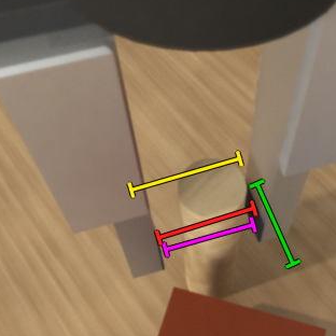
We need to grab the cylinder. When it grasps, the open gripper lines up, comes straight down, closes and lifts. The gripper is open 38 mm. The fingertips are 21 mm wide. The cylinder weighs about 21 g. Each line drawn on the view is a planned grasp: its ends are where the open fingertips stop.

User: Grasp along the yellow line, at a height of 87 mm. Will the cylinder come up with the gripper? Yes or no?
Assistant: No
